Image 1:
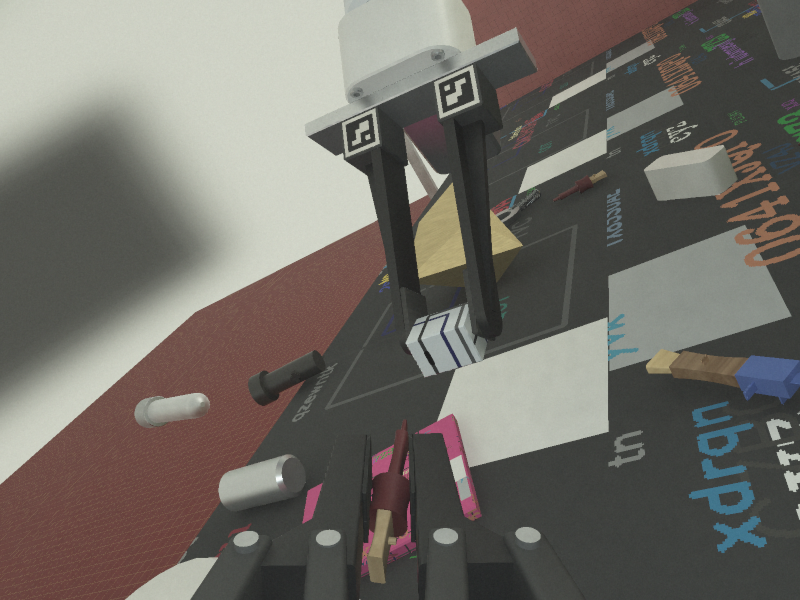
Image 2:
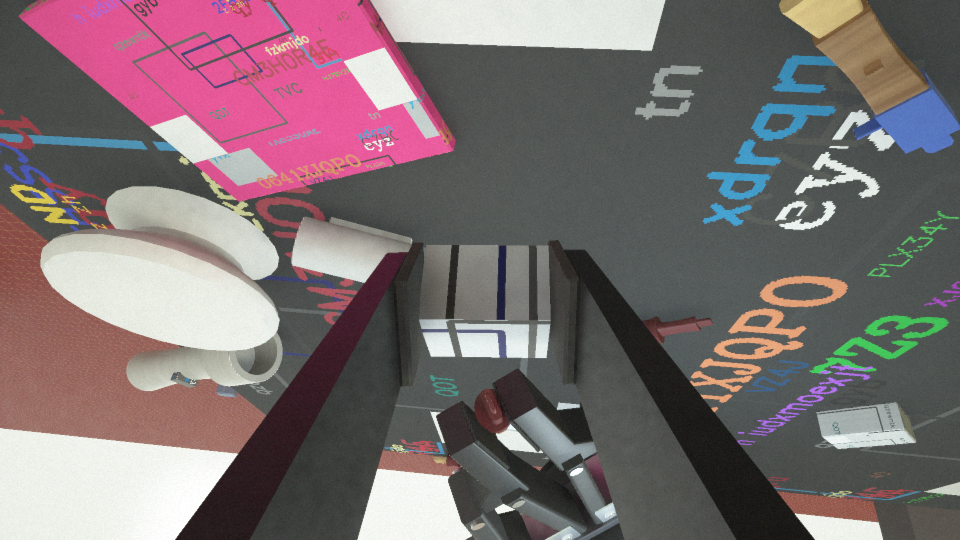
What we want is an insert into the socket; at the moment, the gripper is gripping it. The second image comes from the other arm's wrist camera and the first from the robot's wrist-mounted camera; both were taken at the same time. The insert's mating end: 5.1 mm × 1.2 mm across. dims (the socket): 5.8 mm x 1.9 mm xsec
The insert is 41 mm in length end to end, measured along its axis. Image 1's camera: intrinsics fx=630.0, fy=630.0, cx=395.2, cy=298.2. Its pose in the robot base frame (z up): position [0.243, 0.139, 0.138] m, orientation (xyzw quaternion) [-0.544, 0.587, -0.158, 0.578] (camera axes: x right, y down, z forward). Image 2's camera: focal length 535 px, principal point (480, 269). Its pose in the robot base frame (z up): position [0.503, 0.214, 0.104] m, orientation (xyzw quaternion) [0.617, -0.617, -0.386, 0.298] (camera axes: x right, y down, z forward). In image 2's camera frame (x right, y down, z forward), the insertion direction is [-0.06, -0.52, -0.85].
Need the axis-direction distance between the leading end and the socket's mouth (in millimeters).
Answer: 39.6 mm

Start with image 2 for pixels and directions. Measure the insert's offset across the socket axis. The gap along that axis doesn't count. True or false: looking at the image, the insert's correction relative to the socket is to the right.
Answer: False

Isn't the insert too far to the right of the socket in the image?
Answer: Yes

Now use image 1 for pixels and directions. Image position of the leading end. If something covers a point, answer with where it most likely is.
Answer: (405, 424)

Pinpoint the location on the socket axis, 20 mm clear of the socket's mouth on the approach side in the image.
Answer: (415, 394)

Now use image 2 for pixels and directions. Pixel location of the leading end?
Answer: (490, 402)

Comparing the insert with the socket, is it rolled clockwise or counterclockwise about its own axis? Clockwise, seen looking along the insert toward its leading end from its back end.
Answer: Clockwise

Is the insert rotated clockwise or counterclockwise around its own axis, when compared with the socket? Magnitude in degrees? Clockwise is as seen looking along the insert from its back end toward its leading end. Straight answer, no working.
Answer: Clockwise, 27°

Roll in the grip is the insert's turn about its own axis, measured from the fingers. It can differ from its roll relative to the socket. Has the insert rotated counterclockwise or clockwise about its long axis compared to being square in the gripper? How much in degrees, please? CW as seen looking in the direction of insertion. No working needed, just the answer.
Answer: Counterclockwise, 2°

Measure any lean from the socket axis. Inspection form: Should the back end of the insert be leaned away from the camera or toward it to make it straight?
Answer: The back end should be leaned 11° toward the camera.

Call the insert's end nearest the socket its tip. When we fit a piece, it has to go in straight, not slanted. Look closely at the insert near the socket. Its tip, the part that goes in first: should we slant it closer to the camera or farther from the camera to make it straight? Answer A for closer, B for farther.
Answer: B

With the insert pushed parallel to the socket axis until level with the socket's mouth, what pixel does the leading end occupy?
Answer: (480, 337)

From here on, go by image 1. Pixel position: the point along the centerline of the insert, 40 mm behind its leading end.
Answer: (377, 566)

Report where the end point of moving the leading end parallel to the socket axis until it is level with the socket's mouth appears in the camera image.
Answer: (434, 346)

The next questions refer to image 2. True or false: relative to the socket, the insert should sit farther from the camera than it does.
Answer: True

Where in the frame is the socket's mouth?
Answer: (461, 320)

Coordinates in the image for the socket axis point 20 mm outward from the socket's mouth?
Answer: (469, 359)

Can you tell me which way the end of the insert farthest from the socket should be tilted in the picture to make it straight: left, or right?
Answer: Left

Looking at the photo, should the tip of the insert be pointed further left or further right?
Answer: It should be pointed further right.

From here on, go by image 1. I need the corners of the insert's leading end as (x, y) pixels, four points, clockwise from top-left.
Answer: (403, 419), (407, 419), (407, 430), (404, 429)

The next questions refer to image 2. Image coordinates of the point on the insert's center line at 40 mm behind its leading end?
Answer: (495, 415)

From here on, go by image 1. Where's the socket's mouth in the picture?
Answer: (429, 358)
